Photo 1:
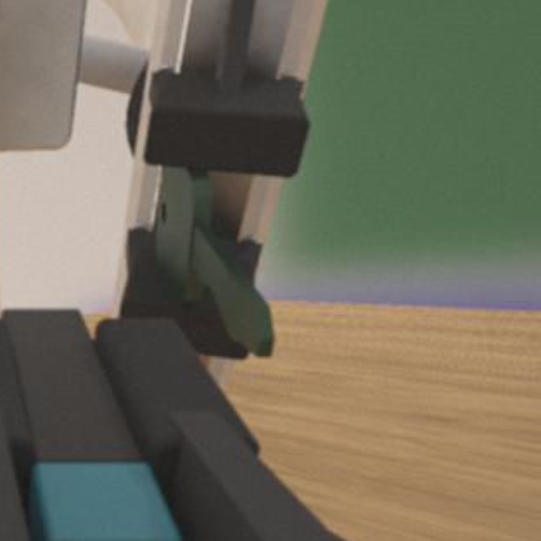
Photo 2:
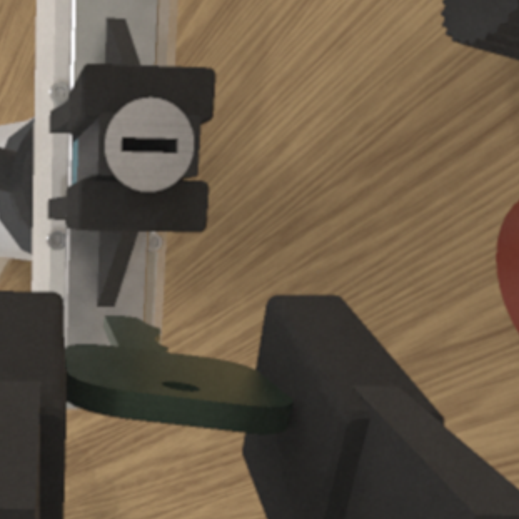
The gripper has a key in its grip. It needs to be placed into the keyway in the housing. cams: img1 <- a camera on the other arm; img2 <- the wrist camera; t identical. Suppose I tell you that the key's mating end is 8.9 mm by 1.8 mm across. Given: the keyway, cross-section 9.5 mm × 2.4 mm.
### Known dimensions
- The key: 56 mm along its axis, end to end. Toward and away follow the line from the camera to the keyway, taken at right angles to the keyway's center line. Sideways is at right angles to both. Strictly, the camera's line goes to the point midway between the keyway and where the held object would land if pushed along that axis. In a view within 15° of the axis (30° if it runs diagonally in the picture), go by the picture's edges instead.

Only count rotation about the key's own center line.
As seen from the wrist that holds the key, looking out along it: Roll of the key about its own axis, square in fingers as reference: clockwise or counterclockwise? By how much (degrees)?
Clockwise, 6°
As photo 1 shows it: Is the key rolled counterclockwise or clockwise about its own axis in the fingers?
Counterclockwise
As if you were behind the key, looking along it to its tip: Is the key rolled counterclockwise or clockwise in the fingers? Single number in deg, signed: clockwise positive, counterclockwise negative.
+6
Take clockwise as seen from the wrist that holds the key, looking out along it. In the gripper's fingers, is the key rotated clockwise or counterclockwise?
Clockwise
